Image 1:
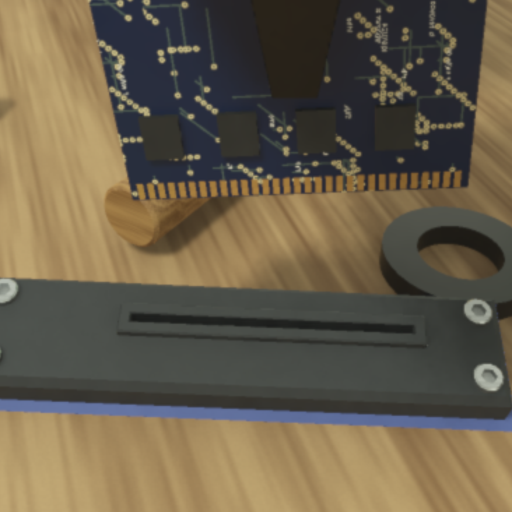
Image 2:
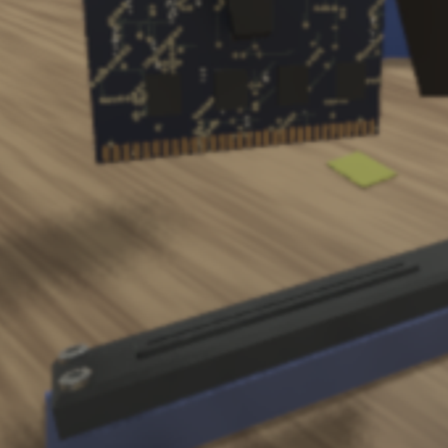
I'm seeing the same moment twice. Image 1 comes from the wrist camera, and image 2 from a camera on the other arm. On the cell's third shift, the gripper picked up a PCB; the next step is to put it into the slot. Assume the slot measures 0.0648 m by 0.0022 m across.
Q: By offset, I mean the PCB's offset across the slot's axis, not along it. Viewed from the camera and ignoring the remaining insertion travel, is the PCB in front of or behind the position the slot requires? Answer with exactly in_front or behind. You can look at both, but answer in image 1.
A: behind

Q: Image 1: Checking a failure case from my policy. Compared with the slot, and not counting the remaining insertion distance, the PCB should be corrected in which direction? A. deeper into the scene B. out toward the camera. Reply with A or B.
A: B

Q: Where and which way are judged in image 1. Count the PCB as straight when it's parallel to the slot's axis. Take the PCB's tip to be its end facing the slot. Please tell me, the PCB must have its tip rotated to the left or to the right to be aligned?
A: To the left.

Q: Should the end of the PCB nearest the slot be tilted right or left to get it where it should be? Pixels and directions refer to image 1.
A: left

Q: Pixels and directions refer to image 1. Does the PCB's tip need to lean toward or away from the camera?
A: It needs to lean away from the camera.

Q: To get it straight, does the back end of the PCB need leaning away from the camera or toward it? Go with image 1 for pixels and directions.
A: Toward the camera
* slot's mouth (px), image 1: (273, 322)
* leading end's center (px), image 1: (298, 192)
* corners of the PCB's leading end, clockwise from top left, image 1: (140, 196), (460, 183), (461, 188), (138, 200)
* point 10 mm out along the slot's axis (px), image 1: (275, 300)
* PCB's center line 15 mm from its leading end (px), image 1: (294, 125)
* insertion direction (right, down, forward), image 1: [-0.04, 0.61, 0.79]
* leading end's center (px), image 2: (247, 148)
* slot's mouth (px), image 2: (284, 300)
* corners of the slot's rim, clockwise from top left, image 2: (149, 340), (400, 262), (403, 264), (150, 343)
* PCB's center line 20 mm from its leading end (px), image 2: (246, 62)
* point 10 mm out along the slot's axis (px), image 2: (276, 261)
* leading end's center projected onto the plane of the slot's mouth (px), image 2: (280, 311)
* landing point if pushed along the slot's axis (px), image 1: (285, 297)

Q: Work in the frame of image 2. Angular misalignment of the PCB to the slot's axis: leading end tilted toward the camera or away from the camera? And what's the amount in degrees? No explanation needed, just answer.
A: away, 13°

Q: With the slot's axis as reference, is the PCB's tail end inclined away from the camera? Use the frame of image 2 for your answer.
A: no
